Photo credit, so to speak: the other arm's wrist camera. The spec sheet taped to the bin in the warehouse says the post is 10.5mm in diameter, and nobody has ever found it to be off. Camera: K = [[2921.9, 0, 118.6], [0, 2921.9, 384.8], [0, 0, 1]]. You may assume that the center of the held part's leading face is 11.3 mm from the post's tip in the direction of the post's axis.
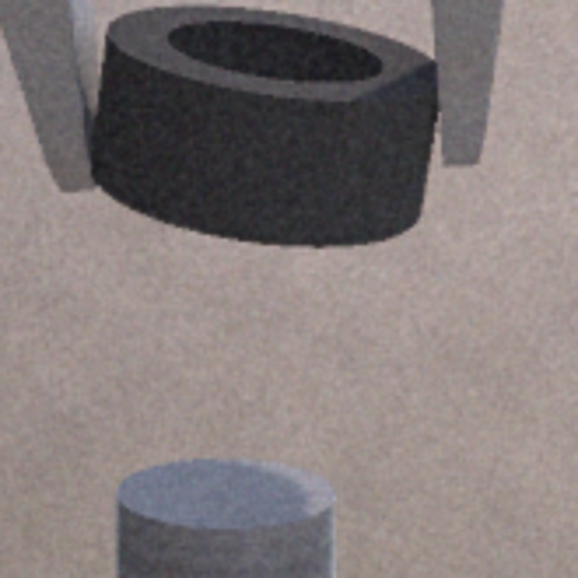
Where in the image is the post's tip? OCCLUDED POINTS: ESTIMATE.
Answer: (225,492)
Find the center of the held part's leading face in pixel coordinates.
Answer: (254,193)
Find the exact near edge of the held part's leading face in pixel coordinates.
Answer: (252,244)
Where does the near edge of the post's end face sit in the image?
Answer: (225,528)
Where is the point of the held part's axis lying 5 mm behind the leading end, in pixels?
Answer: (268,99)
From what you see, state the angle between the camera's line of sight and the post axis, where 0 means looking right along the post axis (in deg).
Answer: 71
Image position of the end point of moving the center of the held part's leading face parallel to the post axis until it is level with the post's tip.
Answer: (251,402)
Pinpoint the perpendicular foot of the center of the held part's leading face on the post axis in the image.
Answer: (228,263)
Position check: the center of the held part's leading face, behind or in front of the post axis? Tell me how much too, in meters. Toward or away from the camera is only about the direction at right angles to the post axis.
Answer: 0.0147 m behind
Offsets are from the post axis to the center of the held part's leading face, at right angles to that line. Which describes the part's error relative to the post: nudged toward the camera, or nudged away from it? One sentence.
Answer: It's nudged away from the camera.
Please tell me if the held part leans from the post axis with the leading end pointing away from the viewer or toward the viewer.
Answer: away
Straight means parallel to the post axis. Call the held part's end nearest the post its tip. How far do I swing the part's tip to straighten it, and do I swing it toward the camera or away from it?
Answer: 4°, toward the camera
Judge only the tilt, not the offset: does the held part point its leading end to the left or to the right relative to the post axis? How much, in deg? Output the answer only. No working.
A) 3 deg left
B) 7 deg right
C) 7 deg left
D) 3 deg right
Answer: C
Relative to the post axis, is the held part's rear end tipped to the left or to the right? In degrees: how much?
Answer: 7 deg right
